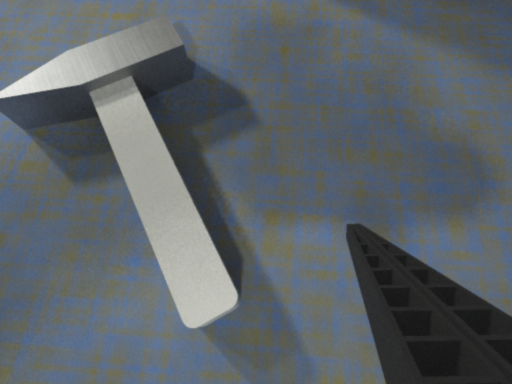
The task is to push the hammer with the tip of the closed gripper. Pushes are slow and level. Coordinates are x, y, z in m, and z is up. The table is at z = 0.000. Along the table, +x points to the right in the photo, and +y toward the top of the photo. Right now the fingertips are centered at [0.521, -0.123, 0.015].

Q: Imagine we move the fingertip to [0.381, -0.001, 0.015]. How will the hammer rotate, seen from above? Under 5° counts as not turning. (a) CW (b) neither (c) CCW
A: c

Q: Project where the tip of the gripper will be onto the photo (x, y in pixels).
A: [116, 49]

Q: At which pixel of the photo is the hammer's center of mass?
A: [117, 81]

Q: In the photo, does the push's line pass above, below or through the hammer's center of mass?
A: Above it

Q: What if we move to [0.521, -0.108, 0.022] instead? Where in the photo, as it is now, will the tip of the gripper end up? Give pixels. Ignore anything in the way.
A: [354, 197]
